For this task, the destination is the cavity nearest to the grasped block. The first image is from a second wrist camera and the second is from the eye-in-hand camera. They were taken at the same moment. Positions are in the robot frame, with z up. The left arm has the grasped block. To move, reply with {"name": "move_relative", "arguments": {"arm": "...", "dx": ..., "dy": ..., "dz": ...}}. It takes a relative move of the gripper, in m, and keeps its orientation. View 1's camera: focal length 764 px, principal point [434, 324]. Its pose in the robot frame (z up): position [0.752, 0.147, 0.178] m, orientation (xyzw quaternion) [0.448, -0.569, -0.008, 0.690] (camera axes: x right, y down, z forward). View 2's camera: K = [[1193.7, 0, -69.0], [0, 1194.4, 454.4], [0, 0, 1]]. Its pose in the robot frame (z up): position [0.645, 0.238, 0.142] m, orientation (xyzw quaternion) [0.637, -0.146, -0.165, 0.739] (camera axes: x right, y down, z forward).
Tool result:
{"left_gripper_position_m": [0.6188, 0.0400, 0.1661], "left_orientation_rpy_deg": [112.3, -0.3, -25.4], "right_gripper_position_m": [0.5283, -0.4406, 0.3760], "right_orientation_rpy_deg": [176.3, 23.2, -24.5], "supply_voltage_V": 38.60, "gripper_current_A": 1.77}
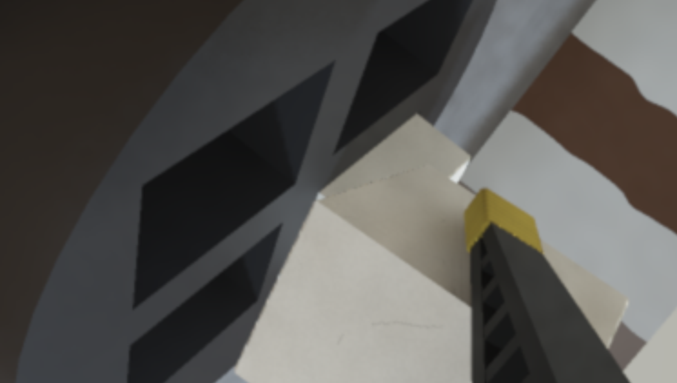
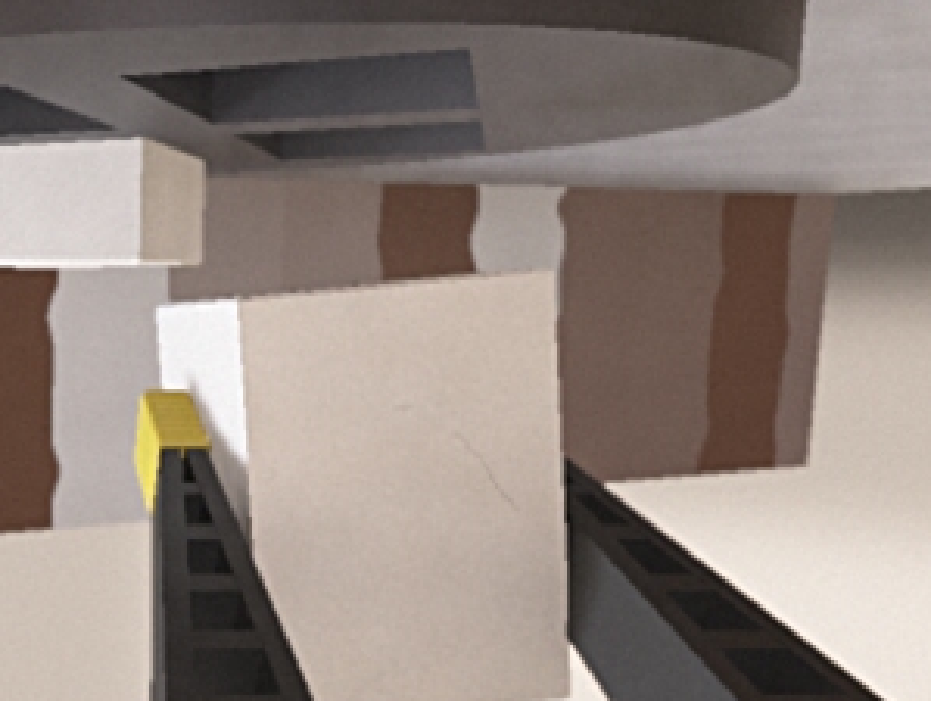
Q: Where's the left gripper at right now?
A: [0.6188, 0.0400, 0.1661]

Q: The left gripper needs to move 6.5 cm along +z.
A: {"name": "move_relative", "arguments": {"arm": "left", "dx": 0.0000, "dy": 0.0000, "dz": 0.0650}}

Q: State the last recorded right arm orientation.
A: [176.3, 23.2, -24.5]
